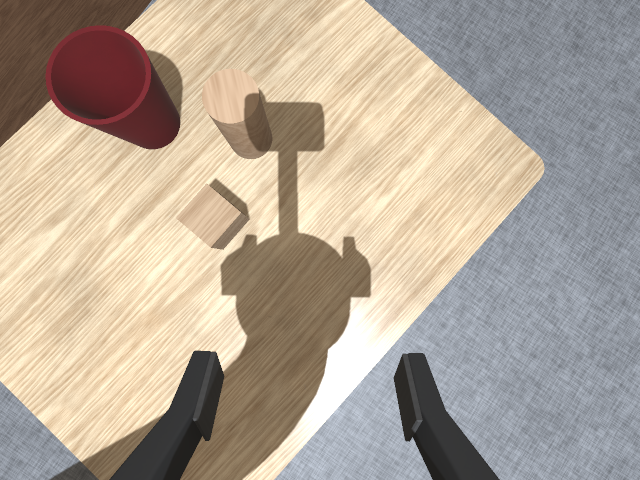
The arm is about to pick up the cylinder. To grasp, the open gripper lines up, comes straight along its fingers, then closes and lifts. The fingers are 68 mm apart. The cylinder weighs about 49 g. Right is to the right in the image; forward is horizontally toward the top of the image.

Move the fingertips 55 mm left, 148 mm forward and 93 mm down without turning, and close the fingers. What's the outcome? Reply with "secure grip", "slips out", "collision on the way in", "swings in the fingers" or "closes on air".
secure grip

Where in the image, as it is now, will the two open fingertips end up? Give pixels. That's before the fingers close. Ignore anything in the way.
(183, 107) and (281, 110)

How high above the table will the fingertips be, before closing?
60 mm
